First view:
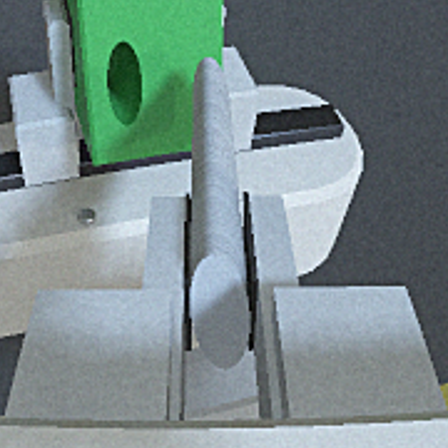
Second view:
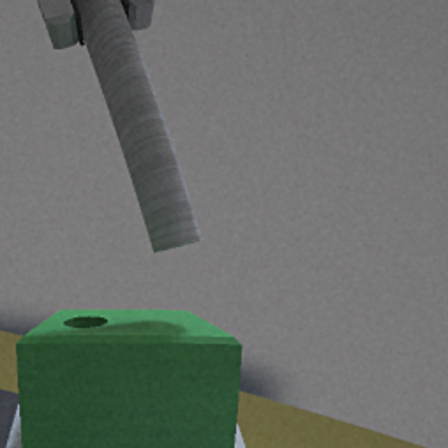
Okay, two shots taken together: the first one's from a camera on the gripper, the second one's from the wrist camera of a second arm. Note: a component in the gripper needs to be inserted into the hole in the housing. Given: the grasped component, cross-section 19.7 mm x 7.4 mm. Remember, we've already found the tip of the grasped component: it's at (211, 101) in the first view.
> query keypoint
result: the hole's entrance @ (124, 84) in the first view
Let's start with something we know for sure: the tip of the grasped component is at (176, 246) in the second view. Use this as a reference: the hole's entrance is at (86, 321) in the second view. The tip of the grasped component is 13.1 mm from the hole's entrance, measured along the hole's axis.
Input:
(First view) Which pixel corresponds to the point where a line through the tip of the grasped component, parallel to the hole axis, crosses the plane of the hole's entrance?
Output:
(193, 78)
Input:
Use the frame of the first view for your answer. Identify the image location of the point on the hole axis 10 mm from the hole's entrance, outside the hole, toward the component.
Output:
(134, 101)
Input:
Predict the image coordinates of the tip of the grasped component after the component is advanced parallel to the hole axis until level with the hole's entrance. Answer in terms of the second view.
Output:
(175, 322)
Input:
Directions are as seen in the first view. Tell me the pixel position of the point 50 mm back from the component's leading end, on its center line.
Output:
(217, 249)
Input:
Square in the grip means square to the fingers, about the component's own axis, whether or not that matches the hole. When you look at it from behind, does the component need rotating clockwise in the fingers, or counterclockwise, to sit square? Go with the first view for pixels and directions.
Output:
clockwise
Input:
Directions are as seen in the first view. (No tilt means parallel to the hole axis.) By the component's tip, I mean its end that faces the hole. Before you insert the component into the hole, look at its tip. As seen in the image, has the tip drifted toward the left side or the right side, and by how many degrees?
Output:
The right side, 17 degrees
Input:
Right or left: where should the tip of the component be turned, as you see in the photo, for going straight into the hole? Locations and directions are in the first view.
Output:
left
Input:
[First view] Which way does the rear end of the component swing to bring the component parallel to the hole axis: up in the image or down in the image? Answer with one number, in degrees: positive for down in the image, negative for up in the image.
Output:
-1
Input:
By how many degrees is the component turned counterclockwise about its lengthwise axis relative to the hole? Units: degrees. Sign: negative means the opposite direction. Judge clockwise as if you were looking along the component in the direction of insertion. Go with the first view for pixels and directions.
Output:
5
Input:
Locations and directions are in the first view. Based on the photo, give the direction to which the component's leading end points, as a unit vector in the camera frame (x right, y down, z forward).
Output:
[0.00, -0.62, 0.79]
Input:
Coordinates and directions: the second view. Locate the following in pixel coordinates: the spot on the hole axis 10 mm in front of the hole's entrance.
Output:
(85, 264)
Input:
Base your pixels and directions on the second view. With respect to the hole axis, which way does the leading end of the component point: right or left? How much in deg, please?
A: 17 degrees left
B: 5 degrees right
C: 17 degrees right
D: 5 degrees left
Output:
C
